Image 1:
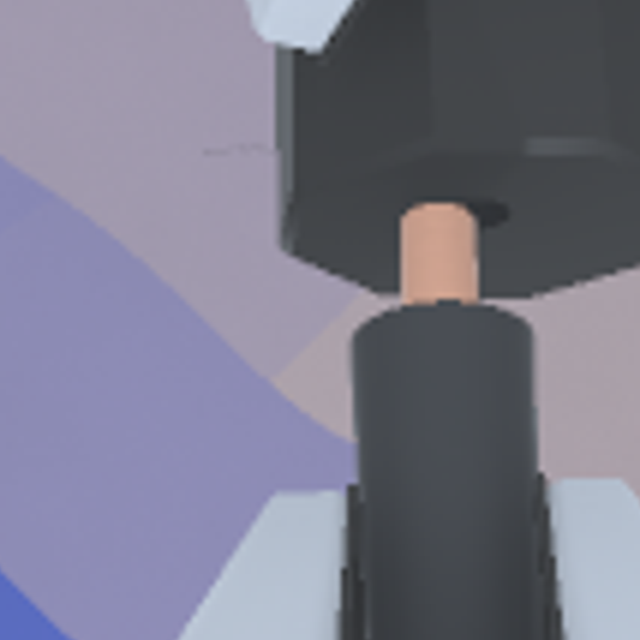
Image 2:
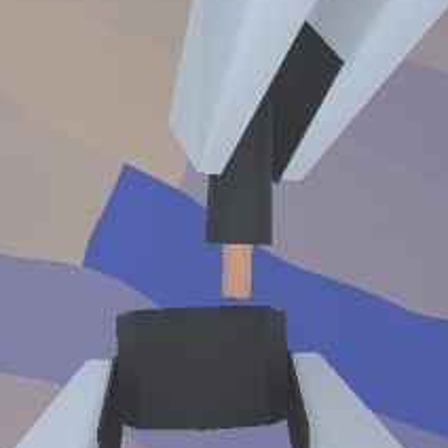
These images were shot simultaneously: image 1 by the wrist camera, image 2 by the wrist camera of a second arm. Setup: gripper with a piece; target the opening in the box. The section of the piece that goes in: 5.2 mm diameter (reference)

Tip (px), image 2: x=236, y=296
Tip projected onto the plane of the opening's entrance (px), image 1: x=436, y=196
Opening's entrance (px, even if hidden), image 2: x=214, y=308
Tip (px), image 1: x=437, y=221
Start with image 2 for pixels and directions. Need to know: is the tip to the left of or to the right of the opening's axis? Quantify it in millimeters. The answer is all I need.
4.0 mm right
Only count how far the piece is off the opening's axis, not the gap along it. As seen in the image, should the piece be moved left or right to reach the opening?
Left
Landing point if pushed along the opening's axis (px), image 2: x=236, y=307
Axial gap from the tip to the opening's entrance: 1.9 mm
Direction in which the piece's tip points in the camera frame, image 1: [-0.04, -0.83, 0.56]
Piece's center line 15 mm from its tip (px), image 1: x=445, y=420
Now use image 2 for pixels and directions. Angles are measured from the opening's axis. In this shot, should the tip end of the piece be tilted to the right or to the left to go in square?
It should be tilted to the right.
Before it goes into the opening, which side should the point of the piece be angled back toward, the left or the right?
It should be angled back toward the right.
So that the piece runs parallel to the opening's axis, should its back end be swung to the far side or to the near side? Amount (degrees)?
6 degrees to the far side
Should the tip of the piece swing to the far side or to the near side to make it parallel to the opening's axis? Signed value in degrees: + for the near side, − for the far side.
6
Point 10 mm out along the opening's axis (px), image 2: x=212, y=253
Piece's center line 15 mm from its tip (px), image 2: x=239, y=212
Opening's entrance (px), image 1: x=471, y=215
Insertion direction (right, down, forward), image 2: [0.04, 0.99, -0.15]
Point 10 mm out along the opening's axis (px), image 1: x=478, y=349
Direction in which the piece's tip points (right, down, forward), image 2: [-0.04, 1.00, -0.03]
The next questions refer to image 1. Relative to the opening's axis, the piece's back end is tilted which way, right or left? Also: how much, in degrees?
0 degrees
